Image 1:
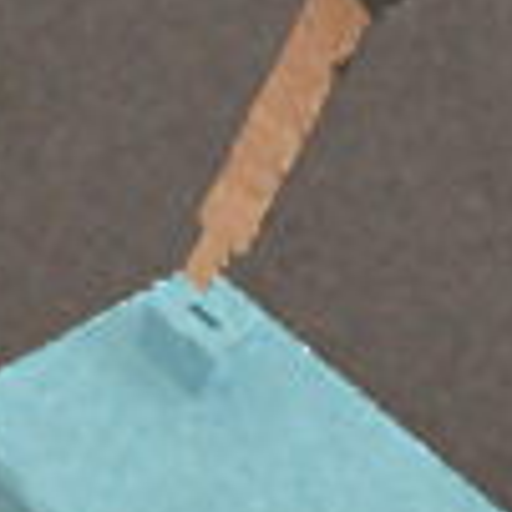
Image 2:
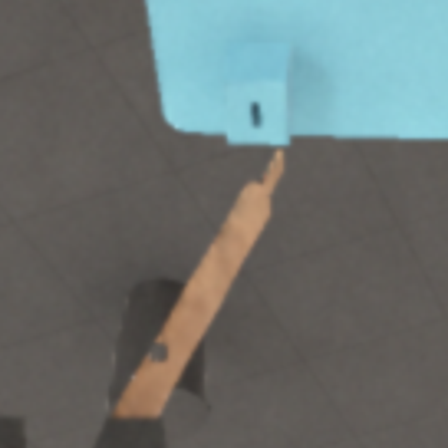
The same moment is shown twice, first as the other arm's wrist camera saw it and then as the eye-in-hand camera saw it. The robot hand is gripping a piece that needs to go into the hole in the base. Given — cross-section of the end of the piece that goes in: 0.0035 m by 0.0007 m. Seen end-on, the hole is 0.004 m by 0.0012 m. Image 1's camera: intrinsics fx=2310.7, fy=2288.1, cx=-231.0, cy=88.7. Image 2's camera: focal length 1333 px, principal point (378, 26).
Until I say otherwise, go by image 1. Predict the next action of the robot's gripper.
Swing the piece's back end 10° left and 14° towards the camera, pivoting on its tip. Roll it 5° counterclockwise, as seen from its back end. Shift the piece 1.8 mm right and 3.0 mm away from the camera. Then slide it straight in.

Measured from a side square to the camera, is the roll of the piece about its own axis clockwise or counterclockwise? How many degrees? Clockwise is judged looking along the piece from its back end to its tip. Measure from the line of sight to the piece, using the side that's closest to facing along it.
Unclear from this view: probably between 55° clockwise and 5° clockwise. A closer look or another angle would help.

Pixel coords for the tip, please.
(194, 284)

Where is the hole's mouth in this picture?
(204, 316)

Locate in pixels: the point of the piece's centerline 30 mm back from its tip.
(320, 44)

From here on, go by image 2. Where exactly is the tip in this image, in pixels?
(280, 159)

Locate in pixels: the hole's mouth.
(256, 115)

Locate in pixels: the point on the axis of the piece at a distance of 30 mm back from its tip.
(157, 377)

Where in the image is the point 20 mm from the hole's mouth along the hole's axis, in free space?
(235, 251)

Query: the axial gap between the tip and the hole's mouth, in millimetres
7.0 mm

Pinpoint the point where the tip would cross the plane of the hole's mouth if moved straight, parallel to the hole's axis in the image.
(286, 115)

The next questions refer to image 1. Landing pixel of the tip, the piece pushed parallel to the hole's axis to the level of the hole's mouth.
(181, 331)

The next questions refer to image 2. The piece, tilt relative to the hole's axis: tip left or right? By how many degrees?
right, 17°

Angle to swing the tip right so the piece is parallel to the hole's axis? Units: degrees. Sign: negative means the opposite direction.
-17
